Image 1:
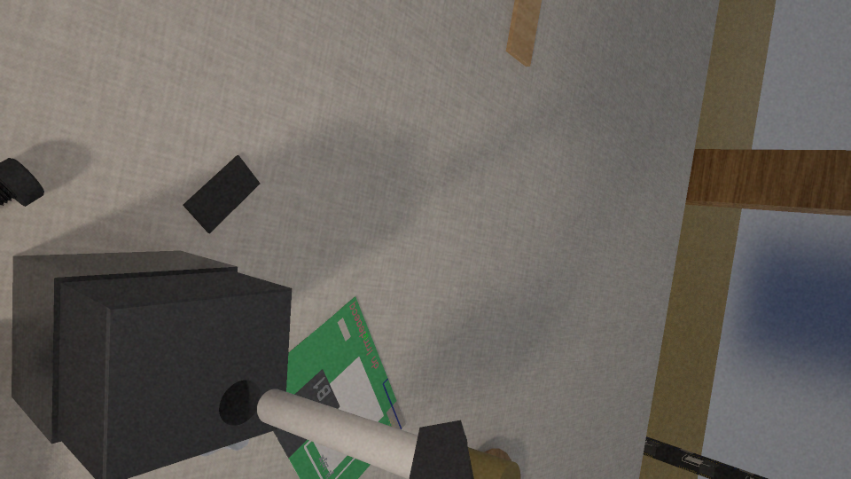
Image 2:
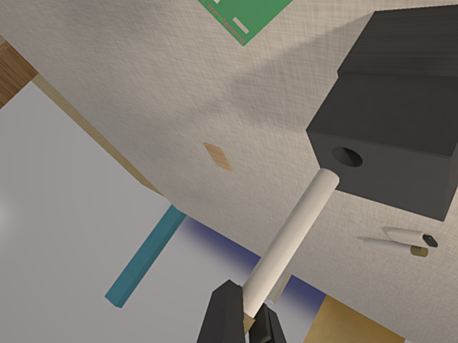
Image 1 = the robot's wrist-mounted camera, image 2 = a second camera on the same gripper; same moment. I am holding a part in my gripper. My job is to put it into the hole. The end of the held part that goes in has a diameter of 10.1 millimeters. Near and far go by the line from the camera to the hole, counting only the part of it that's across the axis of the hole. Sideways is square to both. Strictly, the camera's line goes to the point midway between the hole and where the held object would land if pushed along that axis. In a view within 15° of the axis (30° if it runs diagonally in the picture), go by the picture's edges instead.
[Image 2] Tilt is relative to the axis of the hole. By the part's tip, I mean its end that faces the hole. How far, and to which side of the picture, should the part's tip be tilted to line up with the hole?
3.3° to the left
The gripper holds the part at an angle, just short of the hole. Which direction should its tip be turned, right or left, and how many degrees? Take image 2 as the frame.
Left, 3.3 degrees
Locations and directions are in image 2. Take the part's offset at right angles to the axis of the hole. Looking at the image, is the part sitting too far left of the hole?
Yes
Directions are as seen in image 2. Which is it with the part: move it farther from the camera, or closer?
Move it closer to the camera, 2.9 mm.
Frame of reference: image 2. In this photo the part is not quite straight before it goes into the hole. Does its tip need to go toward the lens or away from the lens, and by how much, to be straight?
Away from the lens, 5.2°
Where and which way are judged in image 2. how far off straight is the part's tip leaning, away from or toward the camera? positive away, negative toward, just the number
-5.2°
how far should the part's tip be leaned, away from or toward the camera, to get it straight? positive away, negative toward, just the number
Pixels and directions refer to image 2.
+5.2°
